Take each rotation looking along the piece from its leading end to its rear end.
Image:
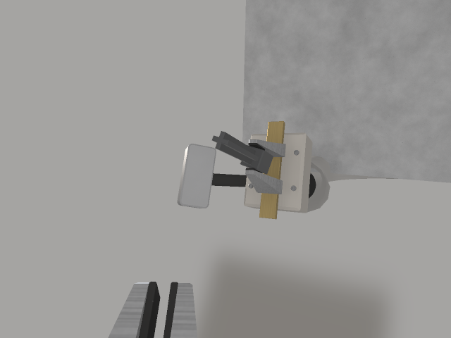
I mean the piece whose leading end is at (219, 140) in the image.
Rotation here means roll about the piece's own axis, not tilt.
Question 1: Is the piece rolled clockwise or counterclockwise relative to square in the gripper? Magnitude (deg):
Clockwise, 15.8°
